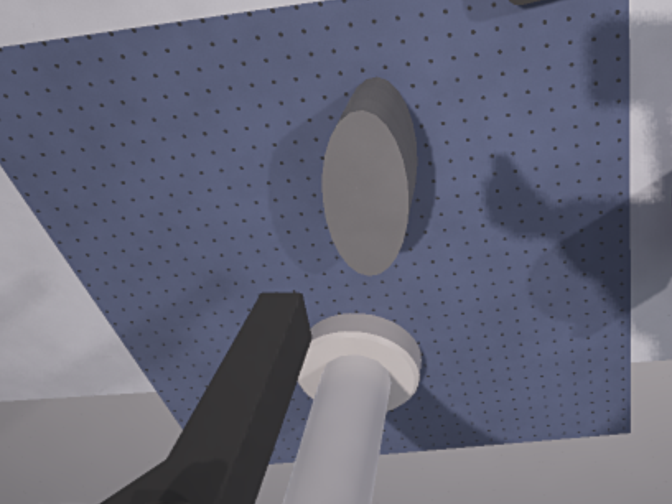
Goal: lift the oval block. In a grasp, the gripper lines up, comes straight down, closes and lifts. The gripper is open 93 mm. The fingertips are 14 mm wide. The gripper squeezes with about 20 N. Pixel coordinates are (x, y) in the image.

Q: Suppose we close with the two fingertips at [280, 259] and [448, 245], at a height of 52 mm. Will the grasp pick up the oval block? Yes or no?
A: No
